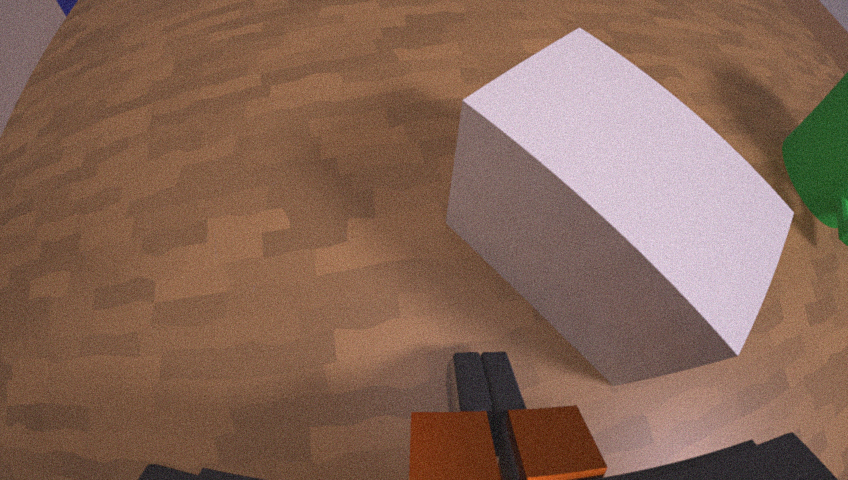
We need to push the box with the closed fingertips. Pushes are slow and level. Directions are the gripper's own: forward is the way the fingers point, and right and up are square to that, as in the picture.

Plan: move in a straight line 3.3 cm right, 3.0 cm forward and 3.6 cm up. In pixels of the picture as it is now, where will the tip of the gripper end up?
[560, 246]

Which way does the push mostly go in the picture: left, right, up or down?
up

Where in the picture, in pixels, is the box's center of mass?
[609, 216]

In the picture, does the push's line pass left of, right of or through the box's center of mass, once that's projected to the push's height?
Left of it

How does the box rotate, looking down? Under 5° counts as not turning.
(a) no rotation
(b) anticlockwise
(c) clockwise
c
